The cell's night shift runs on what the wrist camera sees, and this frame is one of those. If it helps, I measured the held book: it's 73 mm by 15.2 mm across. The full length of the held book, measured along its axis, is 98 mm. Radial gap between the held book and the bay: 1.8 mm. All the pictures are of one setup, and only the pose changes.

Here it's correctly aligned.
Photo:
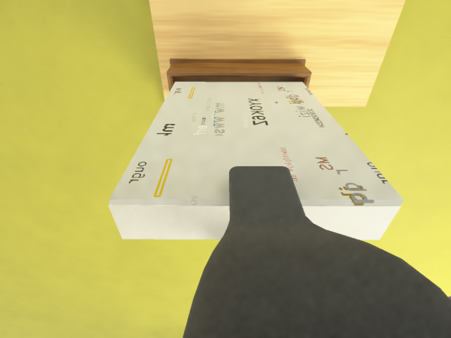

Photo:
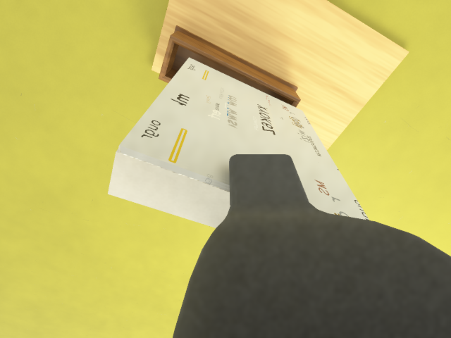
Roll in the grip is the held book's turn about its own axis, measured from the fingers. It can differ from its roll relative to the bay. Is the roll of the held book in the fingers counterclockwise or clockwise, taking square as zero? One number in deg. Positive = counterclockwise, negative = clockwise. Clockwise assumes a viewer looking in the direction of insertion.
-24
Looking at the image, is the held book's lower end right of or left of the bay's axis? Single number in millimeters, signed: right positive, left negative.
+7.2
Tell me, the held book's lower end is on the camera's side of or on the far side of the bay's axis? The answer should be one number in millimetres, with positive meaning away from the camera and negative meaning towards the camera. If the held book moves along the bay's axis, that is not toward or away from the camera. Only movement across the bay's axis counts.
+4.0
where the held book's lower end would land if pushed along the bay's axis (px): (242, 95)
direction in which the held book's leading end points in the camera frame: [0.03, -0.58, 0.81]
